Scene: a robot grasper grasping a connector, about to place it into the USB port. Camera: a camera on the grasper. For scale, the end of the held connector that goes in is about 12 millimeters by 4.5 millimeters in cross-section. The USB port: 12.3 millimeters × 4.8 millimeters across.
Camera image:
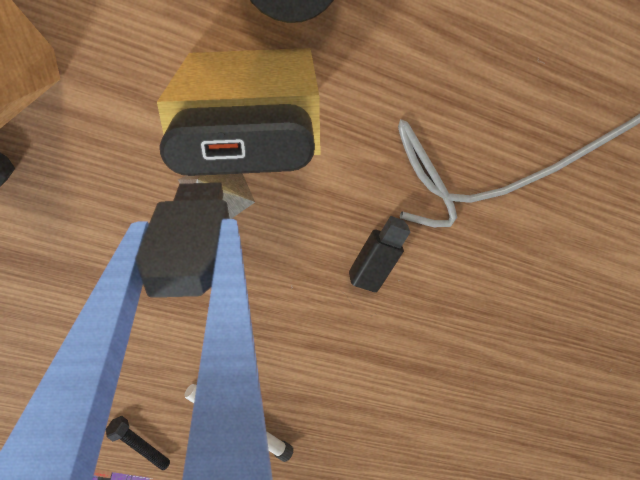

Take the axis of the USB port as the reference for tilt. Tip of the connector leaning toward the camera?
Yes
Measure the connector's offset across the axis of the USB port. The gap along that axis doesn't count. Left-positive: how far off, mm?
3 mm
